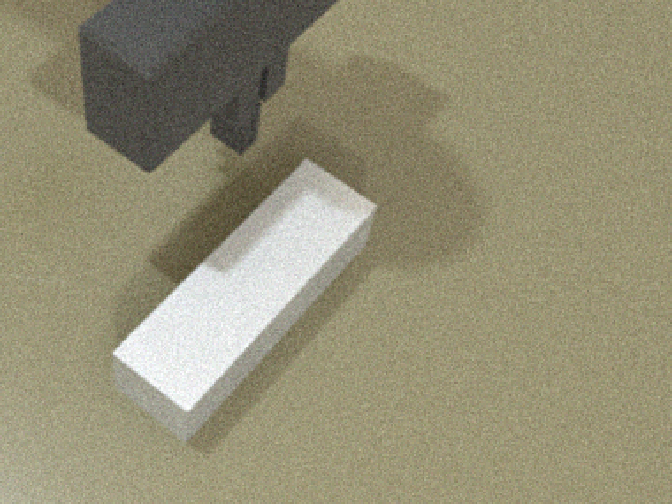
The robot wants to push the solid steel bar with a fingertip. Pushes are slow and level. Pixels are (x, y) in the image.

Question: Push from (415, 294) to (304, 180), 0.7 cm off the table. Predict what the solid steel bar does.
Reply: It slides, and turns counterclockwise by about 30° (seen from above).
